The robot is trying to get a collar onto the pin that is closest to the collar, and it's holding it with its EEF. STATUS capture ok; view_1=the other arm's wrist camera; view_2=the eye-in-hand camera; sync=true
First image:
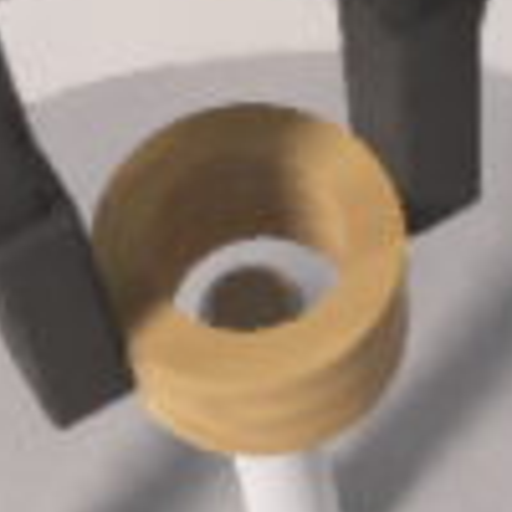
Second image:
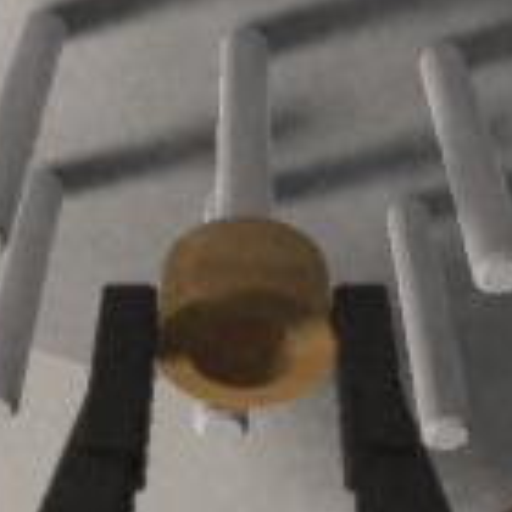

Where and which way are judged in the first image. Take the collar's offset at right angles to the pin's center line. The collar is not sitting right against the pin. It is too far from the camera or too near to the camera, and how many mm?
Too near to the camera, by 1.8 mm.
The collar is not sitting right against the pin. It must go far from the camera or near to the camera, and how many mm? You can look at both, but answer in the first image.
Far from the camera, by 1.8 mm.
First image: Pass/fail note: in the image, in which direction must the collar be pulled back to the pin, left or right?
Left
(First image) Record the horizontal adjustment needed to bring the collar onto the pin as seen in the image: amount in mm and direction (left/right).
0.7 mm left
